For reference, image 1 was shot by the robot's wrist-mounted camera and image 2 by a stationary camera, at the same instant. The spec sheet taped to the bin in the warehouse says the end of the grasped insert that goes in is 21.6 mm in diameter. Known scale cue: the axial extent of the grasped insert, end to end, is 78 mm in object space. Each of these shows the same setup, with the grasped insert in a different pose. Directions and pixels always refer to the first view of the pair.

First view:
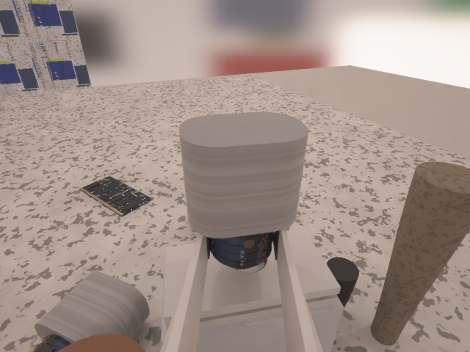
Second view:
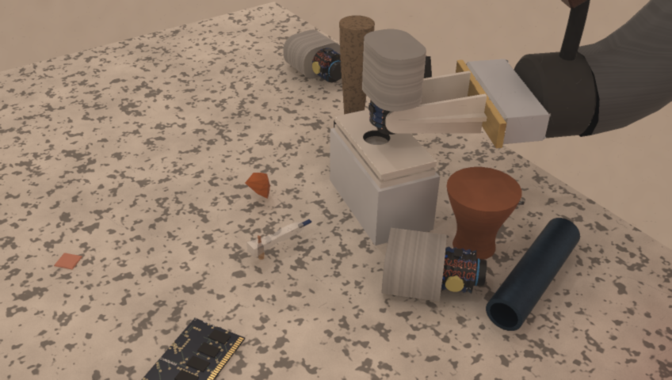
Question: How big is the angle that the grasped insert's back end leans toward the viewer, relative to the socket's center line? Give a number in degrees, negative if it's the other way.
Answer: 0
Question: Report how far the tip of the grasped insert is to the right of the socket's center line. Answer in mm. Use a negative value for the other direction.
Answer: -4.5
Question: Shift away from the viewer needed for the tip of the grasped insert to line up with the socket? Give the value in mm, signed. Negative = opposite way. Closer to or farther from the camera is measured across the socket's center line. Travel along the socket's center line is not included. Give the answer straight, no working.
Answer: 9.4
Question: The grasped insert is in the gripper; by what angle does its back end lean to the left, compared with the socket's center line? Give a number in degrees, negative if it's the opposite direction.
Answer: 0
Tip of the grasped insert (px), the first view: (240, 255)

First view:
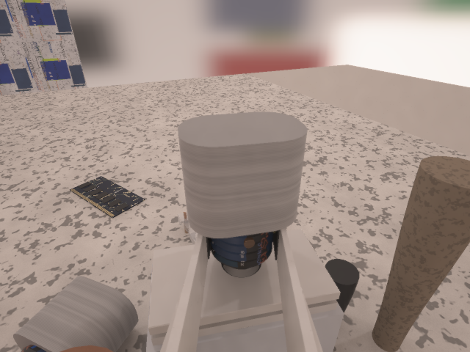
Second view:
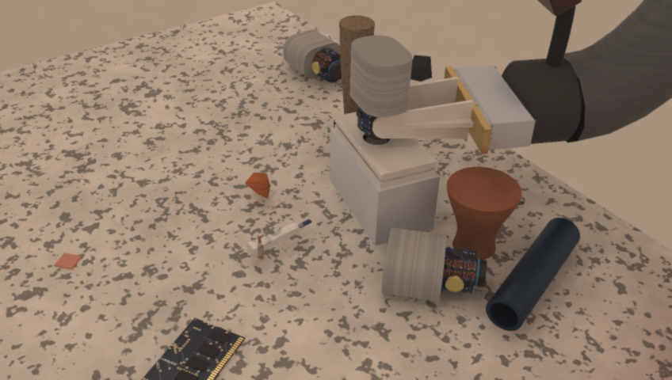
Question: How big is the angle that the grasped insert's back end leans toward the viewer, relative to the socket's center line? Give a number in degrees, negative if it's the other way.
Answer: 0
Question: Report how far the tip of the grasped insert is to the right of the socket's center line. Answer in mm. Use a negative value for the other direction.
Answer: 0.0
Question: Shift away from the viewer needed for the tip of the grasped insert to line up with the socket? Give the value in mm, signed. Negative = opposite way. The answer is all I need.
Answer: 0.0
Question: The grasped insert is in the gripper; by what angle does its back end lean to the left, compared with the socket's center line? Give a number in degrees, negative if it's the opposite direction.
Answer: 0
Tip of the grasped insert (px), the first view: (241, 255)

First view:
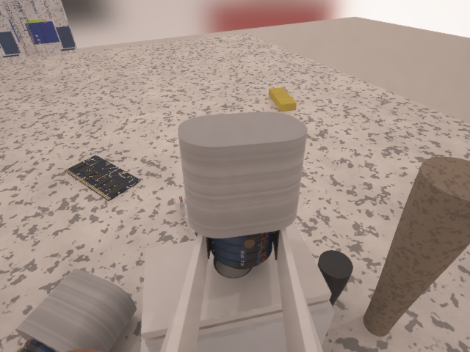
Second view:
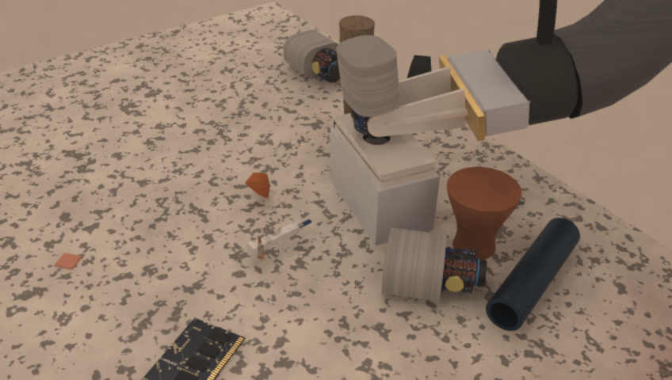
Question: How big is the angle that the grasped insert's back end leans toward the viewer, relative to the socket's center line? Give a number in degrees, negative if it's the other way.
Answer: -8
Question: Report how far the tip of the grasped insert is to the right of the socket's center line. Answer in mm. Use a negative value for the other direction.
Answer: 4.5
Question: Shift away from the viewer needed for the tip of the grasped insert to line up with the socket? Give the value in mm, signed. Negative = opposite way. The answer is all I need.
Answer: -0.6
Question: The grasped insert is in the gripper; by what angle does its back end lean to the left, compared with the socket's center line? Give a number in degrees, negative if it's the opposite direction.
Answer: -1
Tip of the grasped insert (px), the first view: (241, 255)
